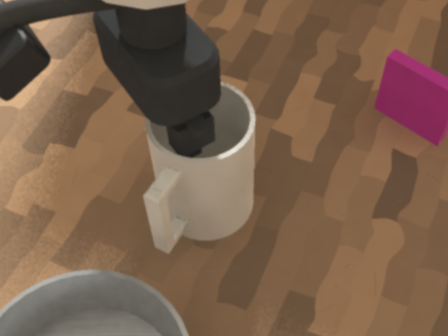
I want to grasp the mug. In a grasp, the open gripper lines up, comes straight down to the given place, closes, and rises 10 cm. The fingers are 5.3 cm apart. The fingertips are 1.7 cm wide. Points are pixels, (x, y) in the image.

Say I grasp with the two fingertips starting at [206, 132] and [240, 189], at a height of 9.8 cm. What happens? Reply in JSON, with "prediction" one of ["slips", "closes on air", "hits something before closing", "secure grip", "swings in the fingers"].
{"prediction": "secure grip"}
